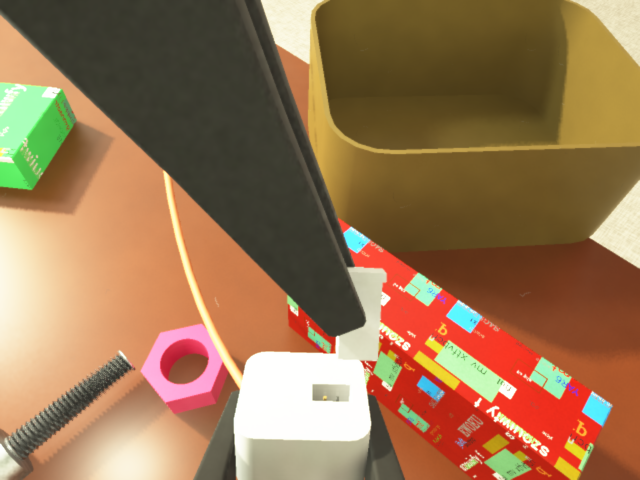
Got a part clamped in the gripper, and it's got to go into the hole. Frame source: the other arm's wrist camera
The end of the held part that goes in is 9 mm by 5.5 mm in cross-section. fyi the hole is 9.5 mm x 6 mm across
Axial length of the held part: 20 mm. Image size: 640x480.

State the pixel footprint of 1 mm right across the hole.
4.2
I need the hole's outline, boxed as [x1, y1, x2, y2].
[311, 383, 352, 402]
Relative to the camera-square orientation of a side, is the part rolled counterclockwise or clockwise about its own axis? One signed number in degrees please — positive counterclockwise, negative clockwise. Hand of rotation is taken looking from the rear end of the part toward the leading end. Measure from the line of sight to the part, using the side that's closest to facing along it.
7
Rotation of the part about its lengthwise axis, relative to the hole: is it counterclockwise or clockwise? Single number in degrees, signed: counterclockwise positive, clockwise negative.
1
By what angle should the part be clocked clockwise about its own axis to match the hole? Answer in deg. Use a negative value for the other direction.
1
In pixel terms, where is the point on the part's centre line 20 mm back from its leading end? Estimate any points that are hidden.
[361, 270]
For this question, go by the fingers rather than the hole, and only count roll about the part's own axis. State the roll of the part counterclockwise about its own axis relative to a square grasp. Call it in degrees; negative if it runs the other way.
0
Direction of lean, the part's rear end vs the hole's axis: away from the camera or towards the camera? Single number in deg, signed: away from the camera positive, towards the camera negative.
18
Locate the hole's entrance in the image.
[331, 392]
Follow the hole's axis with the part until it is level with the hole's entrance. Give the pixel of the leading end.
[352, 393]
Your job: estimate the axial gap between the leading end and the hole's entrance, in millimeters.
11.0 mm
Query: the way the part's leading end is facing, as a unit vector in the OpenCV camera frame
[-0.05, 0.99, 0.11]
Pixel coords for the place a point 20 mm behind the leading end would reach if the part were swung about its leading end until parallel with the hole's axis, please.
[363, 280]
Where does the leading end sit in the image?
[356, 356]
